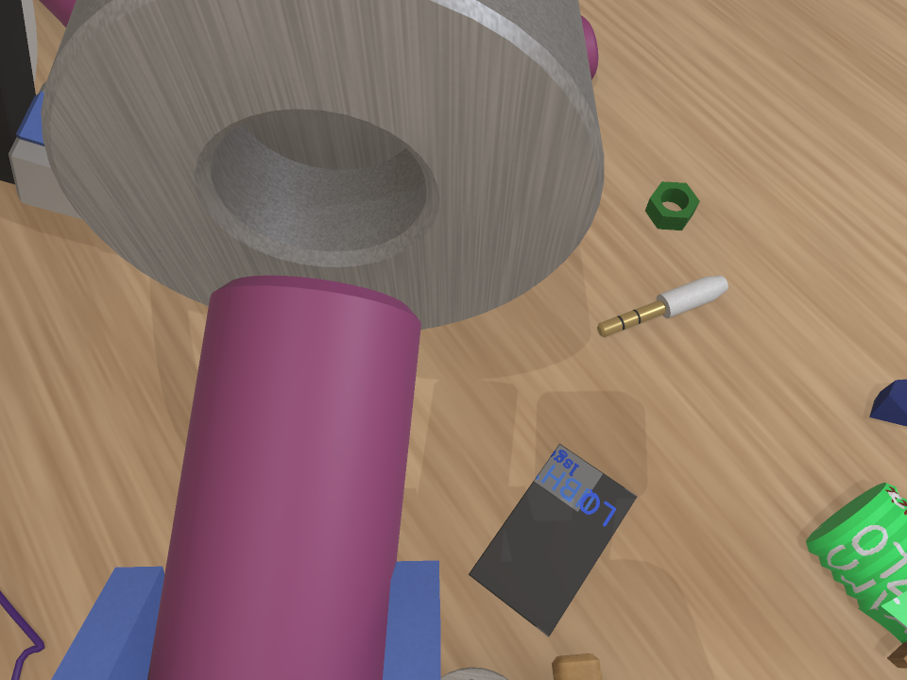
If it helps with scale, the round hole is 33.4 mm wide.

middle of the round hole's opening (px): (320, 200)
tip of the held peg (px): (320, 301)
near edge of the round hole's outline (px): (326, 122)
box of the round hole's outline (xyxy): [209, 121, 426, 260]
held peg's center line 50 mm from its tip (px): (274, 644)
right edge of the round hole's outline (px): (424, 213)
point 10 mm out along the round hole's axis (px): (315, 253)
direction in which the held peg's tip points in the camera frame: [0.09, -0.98, 0.18]
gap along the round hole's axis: 14.9 mm
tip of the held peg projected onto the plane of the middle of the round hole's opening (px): (326, 223)
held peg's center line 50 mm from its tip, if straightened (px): (291, 659)
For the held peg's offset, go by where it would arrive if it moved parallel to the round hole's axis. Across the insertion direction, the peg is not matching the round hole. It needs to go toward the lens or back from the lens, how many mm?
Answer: Toward the lens, 5.7 mm.
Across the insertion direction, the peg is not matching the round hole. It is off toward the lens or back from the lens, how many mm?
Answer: Back from the lens, 5.7 mm.
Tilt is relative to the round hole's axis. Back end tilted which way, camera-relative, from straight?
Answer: Away from the camera.
